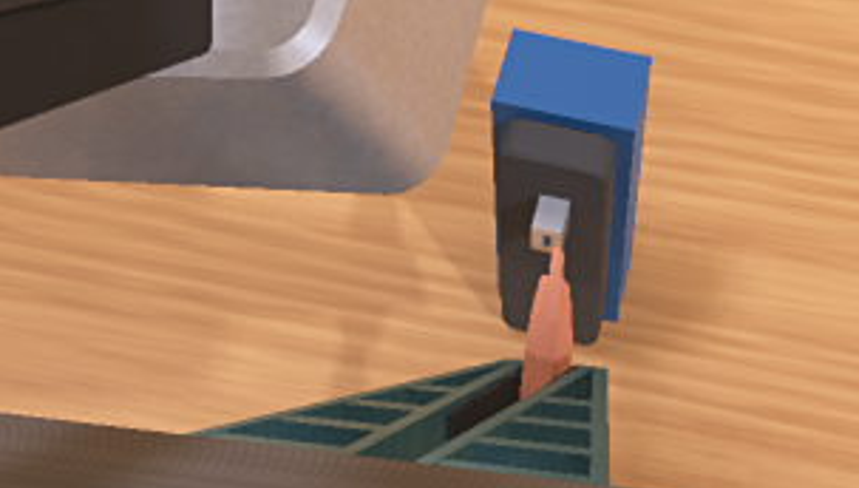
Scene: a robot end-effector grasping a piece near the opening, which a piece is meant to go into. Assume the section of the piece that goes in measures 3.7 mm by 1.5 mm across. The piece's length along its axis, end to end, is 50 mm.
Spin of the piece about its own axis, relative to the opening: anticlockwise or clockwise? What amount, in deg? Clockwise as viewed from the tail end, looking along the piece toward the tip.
Hard to tell from this view: probably between 20.0° clockwise and 33.0° anticlockwise. A closer look or another angle would help.

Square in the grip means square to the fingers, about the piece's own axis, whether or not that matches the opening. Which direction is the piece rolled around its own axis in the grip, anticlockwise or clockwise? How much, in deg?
Can't tell exactly from this view: probably between 40.0° clockwise and 14.0° anticlockwise. A closer look or another angle would help.

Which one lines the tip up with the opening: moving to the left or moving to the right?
left

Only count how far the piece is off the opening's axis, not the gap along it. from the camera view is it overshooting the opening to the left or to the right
to the right

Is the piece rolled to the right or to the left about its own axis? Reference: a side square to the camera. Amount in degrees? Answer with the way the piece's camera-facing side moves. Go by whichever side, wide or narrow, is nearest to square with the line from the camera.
Hard to tell from this view: probably between 34.0° left and 19.0° right. A closer look or another angle would help.

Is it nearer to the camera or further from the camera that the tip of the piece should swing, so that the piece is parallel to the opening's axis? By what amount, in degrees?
0.9° further

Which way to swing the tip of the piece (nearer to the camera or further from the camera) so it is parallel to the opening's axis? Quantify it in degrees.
0.9° further

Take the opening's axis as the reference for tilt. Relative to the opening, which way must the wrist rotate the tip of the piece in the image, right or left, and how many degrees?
Right, 8.5 degrees

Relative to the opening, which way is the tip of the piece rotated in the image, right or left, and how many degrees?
Left, 8.5 degrees

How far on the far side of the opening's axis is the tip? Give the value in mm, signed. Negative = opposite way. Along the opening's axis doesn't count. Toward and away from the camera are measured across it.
-0.4

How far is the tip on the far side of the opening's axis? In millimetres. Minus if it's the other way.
-0.4
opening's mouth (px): (546, 241)
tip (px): (558, 251)
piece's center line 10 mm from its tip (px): (552, 316)
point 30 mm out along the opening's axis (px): (495, 435)
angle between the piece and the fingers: 55.0°
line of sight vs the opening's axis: 64.2°
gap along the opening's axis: 1.4 mm
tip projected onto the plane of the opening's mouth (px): (560, 243)
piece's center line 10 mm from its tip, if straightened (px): (542, 313)
